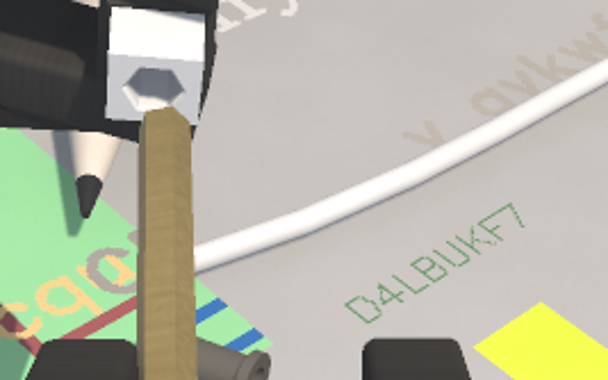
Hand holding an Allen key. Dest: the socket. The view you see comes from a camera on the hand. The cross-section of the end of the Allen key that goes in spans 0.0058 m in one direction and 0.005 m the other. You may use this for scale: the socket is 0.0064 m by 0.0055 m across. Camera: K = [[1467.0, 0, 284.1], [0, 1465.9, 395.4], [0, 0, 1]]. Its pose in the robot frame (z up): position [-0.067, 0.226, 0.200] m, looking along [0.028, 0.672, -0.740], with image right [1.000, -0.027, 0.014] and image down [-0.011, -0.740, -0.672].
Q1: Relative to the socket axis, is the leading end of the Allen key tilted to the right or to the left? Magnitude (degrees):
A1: Left, 1.5 deg

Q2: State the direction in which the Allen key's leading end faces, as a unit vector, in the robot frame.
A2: [-0.03, 1.00, 0.00]

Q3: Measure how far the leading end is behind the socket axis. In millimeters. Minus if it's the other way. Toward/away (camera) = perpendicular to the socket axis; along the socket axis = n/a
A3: -0.6

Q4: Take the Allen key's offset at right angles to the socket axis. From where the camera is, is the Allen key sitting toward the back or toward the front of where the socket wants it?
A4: front

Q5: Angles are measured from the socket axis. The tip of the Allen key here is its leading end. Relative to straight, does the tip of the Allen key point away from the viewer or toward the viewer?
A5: away

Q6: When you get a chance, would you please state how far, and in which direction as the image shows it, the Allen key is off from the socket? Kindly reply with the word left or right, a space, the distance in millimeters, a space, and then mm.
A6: right 1.3 mm

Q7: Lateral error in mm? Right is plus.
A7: 1.3 mm

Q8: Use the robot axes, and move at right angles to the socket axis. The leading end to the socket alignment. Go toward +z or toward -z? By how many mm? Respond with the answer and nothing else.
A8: -z, 0.5 mm

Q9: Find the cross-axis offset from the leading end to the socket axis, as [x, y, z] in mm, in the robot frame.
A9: [-1.3, 0.0, -0.5]

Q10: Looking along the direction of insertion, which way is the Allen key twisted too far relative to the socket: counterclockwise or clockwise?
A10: counterclockwise

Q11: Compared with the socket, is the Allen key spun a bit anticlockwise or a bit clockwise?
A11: anticlockwise
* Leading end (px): (164, 124)
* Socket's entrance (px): (154, 90)
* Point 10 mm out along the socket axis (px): (151, 153)
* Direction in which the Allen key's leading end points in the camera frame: [-0.06, -0.74, 0.67]
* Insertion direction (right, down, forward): [-0.03, -0.80, 0.60]

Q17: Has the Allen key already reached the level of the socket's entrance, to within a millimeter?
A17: No
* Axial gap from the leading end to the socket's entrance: 6.1 mm
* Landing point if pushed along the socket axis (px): (165, 86)
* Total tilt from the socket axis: 5.8 deg
